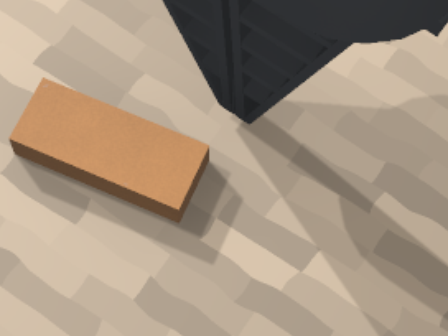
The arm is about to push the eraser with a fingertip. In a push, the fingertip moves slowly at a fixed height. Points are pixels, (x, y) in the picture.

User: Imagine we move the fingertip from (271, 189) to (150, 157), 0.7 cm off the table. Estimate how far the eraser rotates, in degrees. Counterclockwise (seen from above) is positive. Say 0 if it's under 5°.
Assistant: 0
